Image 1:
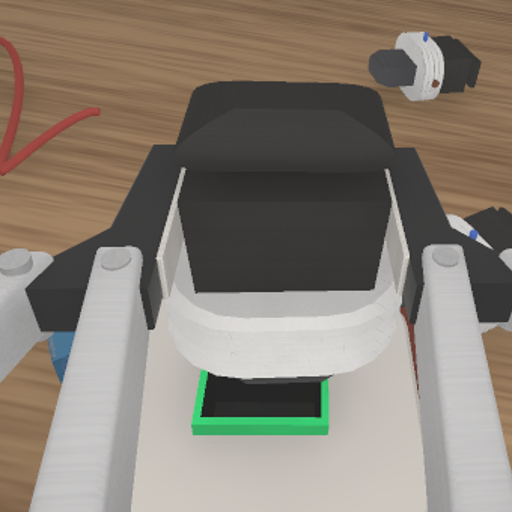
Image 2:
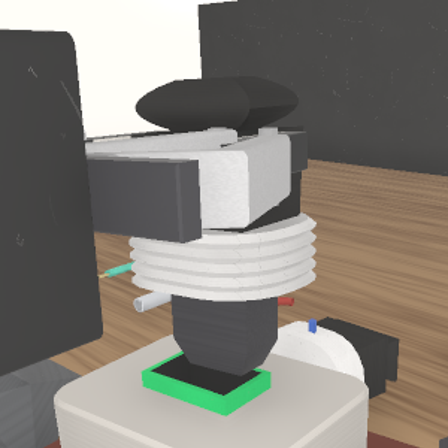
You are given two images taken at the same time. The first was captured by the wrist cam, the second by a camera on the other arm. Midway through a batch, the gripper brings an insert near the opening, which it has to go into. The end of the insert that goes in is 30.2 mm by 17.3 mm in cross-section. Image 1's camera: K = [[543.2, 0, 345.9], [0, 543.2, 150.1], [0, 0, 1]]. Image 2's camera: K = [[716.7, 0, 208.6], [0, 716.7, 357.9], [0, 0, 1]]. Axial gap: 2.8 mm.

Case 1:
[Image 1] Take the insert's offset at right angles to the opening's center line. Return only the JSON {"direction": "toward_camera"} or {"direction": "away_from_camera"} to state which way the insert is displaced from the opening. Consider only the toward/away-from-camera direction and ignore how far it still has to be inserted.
{"direction": "away_from_camera"}
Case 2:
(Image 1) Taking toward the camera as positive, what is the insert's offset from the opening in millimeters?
-4.2 mm
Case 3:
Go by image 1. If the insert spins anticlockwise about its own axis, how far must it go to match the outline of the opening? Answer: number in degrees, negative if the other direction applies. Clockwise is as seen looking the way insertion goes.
-1.7
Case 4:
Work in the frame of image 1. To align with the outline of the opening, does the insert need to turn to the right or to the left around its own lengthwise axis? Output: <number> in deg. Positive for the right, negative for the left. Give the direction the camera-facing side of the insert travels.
-1.7
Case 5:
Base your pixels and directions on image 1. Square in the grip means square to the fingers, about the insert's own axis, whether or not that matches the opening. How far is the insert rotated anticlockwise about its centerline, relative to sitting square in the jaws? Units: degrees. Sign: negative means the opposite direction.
0.0
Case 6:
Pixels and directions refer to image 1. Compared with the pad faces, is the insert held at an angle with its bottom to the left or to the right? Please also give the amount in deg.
right, 0.2 deg
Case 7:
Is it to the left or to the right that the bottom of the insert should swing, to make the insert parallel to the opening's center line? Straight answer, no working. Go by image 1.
left
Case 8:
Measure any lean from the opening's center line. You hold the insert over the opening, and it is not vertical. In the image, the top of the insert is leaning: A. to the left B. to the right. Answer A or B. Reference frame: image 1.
A
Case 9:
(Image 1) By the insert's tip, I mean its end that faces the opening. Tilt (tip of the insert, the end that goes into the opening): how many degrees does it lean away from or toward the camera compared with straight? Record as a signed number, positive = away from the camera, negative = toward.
-3.0°
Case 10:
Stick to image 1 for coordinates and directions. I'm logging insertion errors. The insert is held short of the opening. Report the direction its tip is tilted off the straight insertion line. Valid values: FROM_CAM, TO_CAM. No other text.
TO_CAM
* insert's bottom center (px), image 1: (285, 363)
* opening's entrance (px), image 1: (264, 382)
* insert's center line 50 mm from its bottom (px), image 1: (286, 238)
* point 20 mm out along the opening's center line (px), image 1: (265, 342)
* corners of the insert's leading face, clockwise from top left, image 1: (250, 347), (321, 345), (322, 381), (247, 384)
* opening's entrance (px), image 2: (205, 371)
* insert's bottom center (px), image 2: (226, 363)
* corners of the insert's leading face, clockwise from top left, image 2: (190, 363), (212, 352), (262, 364), (240, 376)
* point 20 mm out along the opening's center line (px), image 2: (201, 316)
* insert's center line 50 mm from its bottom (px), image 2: (219, 214)
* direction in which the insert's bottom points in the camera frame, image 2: [0.05, 0.93, 0.36]
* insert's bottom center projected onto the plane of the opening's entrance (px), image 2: (226, 371)
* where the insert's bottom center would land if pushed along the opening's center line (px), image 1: (285, 369)
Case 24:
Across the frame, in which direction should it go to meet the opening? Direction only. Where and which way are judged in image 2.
left
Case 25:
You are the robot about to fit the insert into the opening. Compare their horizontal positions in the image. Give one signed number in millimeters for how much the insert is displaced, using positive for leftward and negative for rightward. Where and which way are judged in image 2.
-7.2 mm
